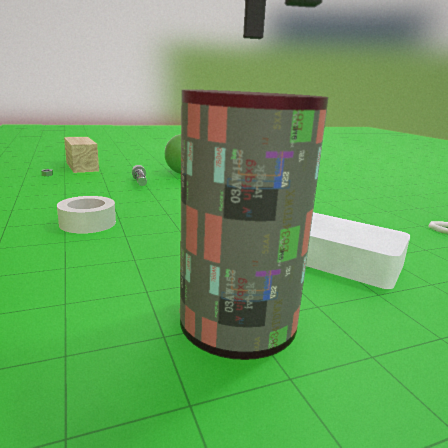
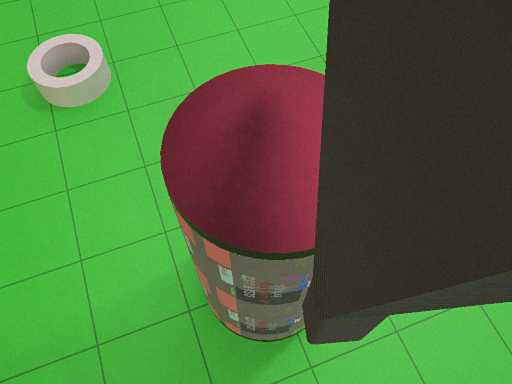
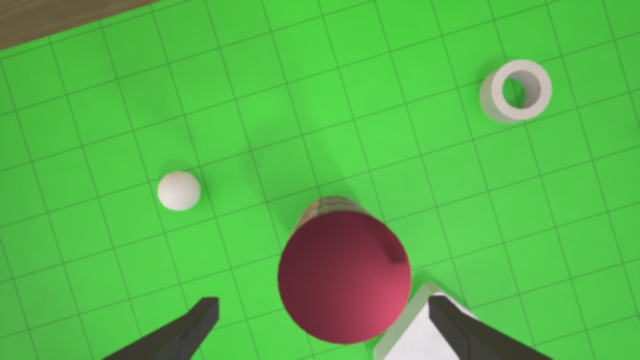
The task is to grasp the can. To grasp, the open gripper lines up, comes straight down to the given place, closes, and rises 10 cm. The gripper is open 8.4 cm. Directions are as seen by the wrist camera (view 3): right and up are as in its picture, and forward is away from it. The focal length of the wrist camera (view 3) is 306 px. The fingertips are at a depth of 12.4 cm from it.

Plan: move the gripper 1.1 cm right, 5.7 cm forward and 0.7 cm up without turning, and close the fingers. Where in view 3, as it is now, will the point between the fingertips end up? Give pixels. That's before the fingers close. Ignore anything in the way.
[340, 256]

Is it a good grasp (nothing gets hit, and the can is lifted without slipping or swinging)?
Yes.

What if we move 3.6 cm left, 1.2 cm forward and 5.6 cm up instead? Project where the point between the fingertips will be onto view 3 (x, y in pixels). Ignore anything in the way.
[241, 170]

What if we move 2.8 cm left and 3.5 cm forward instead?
[268, 279]
